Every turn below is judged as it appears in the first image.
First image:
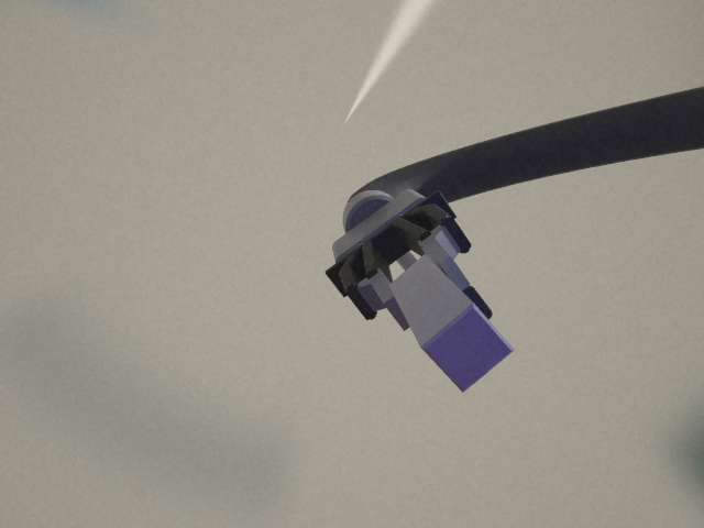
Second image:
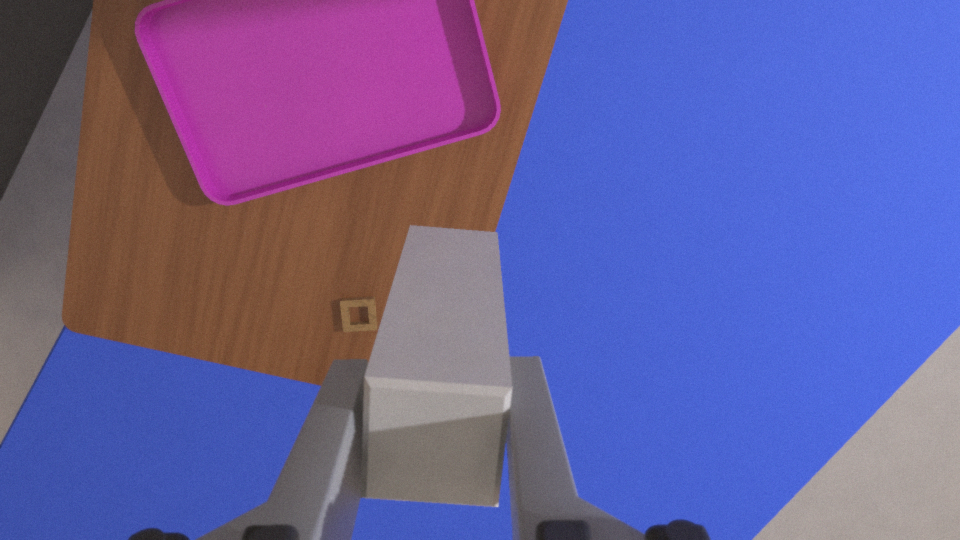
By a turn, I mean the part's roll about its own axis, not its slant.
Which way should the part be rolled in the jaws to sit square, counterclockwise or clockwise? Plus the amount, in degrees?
Clockwise, 6 degrees
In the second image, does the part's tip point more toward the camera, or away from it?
Away
